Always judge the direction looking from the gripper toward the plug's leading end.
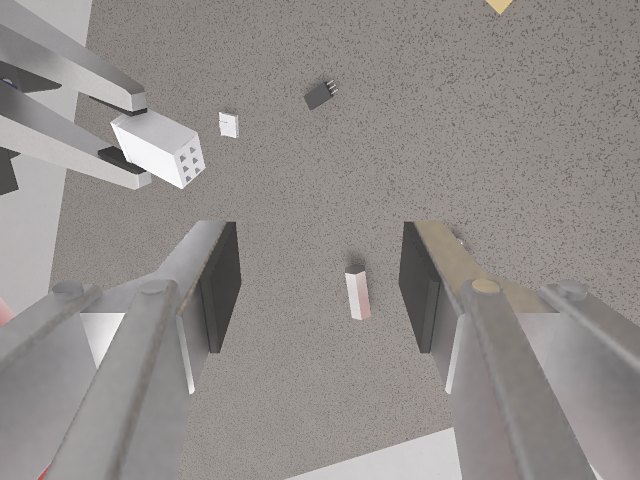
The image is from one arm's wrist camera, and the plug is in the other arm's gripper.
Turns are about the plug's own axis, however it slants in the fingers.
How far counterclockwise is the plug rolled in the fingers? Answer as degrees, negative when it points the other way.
-19.3

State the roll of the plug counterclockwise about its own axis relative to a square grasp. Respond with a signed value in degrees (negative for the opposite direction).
-19.3
